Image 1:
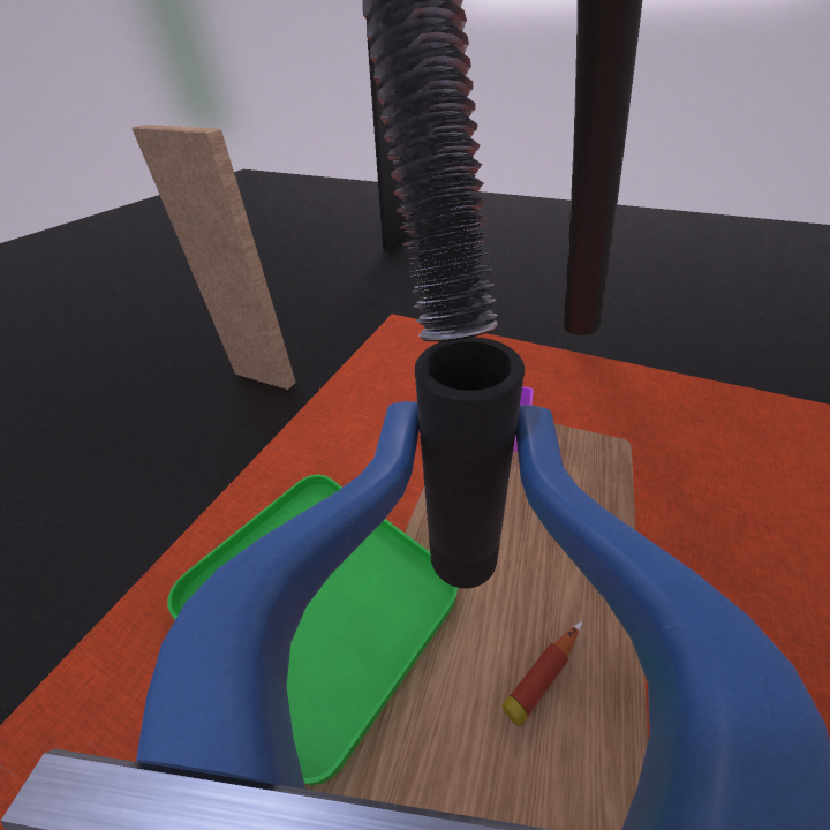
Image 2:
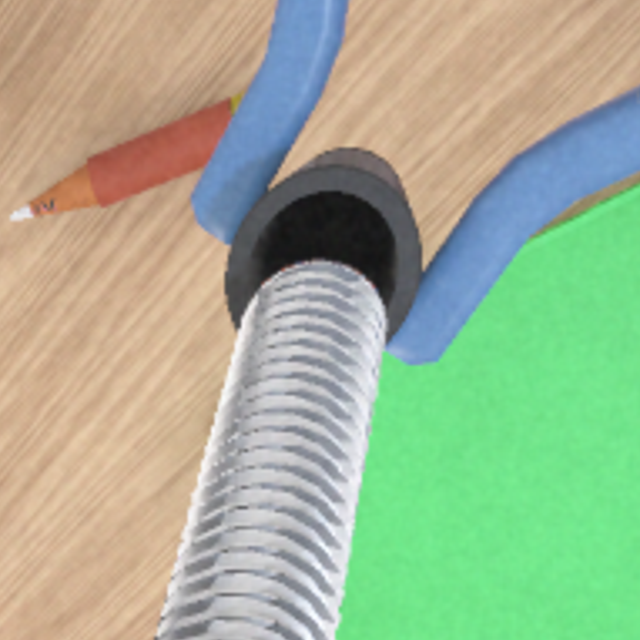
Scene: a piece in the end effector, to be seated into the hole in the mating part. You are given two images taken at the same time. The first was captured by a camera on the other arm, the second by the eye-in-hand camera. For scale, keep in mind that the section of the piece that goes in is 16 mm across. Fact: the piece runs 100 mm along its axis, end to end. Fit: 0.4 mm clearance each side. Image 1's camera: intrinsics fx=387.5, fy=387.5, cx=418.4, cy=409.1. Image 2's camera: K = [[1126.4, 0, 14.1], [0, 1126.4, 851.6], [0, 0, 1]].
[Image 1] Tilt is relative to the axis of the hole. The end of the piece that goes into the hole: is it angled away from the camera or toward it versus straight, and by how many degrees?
Toward the camera, 20.7°
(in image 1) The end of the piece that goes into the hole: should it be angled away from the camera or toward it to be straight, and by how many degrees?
Away from the camera, 20.7°
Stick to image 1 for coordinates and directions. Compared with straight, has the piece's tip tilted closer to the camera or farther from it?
Closer to the camera.
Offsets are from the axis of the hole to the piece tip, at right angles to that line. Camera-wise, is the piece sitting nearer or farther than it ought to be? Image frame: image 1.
farther
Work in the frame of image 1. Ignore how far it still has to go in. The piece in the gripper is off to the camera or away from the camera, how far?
Away from the camera, 4.0 mm.
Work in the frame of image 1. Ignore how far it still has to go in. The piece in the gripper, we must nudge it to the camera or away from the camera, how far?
To the camera, 4.0 mm.
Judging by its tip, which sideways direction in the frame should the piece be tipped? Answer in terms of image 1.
Left
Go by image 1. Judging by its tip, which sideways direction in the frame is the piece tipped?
Right
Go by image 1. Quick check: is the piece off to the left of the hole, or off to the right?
It's off to the left.
